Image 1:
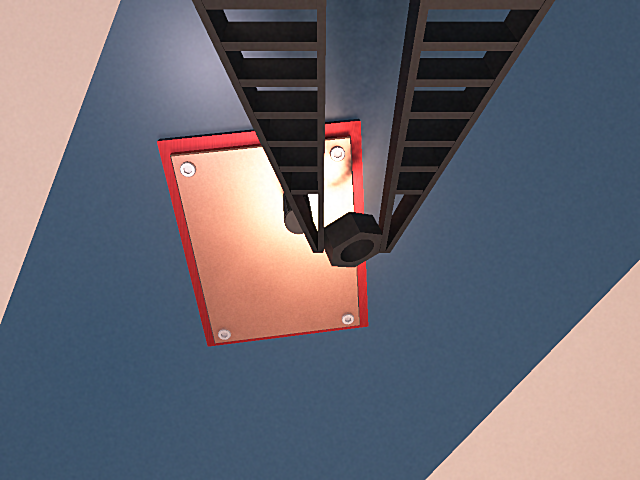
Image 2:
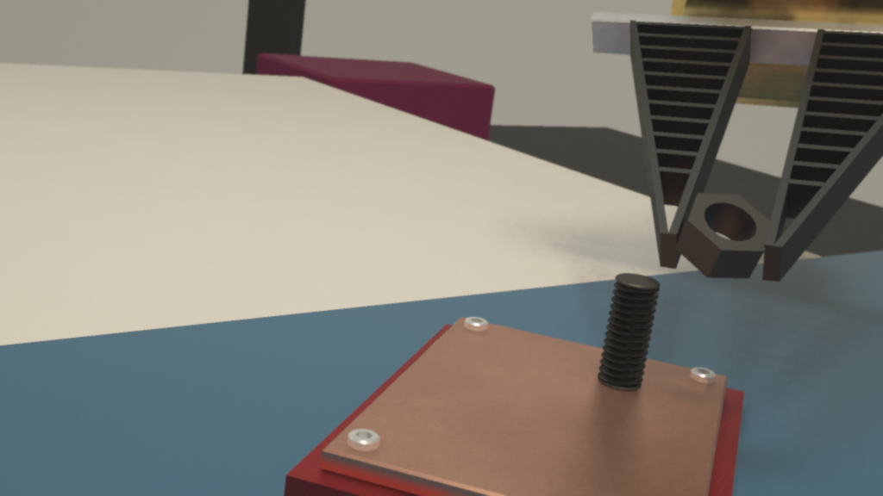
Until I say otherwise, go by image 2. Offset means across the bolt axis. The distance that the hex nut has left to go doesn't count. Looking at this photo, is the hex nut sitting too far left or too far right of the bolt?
It's sitting too far right.
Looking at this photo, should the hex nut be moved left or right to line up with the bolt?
It should be moved left.
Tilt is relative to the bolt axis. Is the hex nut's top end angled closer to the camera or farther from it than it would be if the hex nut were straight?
It's angled closer to the camera.
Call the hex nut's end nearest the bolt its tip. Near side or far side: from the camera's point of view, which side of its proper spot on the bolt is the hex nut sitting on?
Near side
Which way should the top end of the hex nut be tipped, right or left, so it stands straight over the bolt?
It should be tipped left.
